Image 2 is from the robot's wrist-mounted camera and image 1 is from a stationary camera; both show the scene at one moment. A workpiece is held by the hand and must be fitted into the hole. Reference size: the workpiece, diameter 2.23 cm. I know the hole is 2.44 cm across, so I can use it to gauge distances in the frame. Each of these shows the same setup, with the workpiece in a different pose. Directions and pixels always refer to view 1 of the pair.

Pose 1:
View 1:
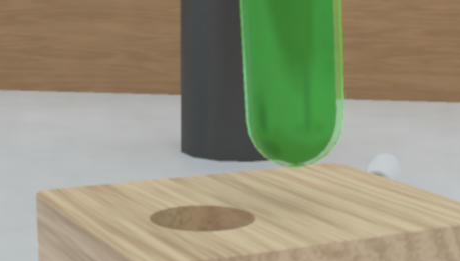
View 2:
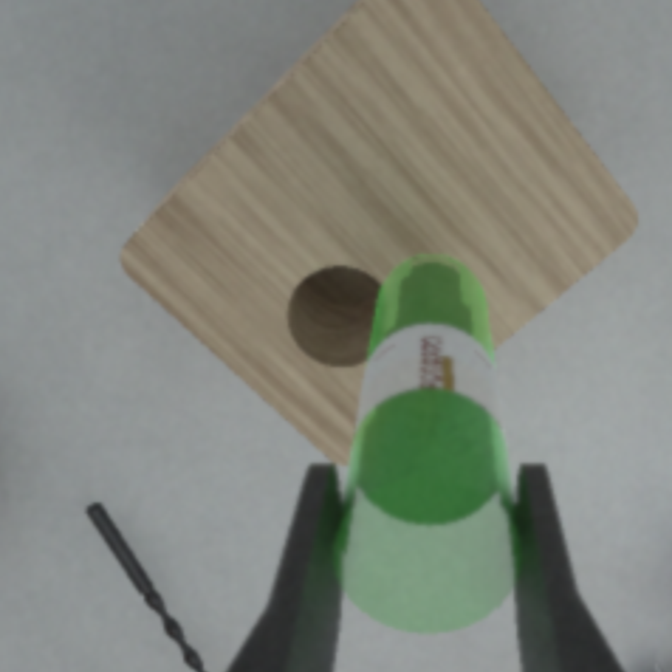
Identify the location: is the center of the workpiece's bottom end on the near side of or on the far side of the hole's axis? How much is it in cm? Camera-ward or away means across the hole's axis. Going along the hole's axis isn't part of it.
far side, 0.48 cm

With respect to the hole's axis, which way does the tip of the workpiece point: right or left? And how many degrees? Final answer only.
right, 4 deg

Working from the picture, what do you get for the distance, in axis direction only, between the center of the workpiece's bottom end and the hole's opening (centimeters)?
1.16 cm

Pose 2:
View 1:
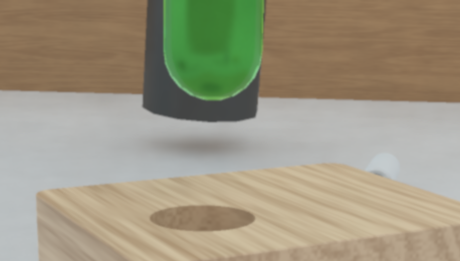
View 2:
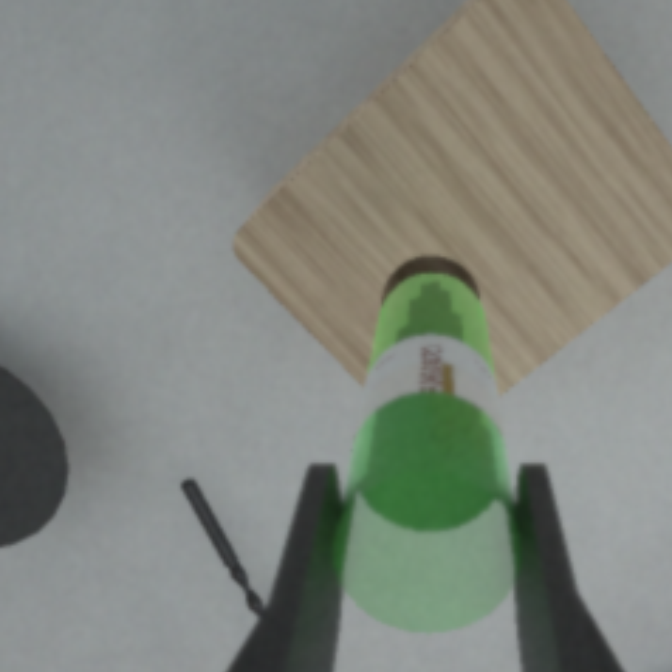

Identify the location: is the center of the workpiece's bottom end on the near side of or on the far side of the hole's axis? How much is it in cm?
far side, 0.62 cm

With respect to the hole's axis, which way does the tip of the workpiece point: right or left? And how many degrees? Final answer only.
0 deg

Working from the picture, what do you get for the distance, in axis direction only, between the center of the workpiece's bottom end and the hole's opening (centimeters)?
2.64 cm

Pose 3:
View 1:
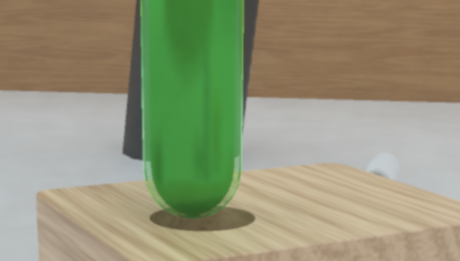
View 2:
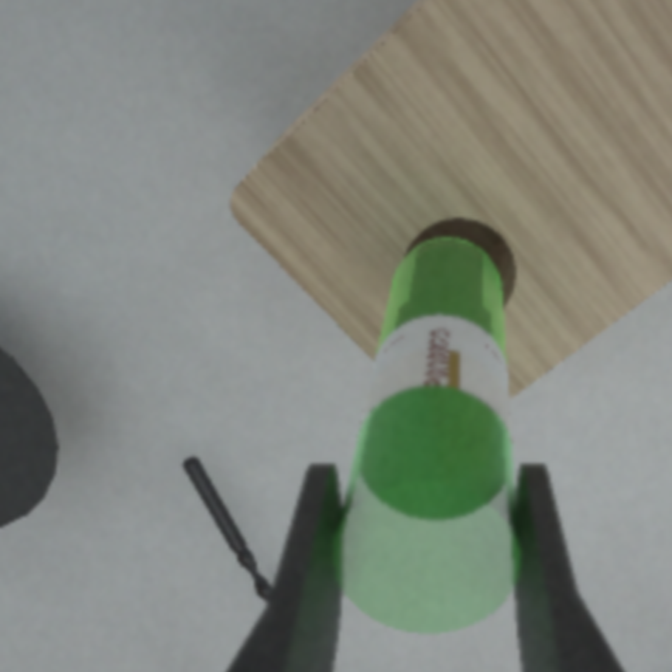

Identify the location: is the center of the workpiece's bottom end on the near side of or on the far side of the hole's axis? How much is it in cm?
far side, 0.04 cm

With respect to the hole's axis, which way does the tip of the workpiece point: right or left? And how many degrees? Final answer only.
0 deg

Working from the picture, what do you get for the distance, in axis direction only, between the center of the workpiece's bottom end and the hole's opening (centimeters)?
0.02 cm
